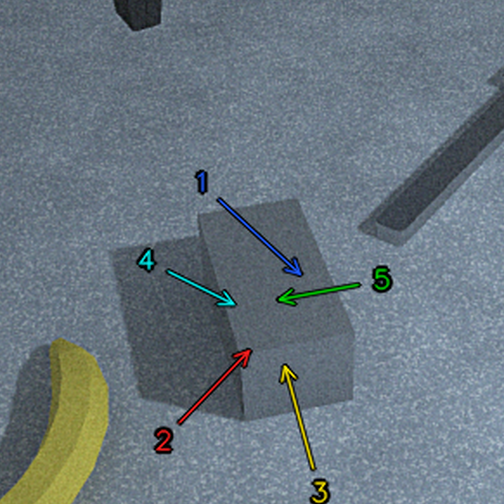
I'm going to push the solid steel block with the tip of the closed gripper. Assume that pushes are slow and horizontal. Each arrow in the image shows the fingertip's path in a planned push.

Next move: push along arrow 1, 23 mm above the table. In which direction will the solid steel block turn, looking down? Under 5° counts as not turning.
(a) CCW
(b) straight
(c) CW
c
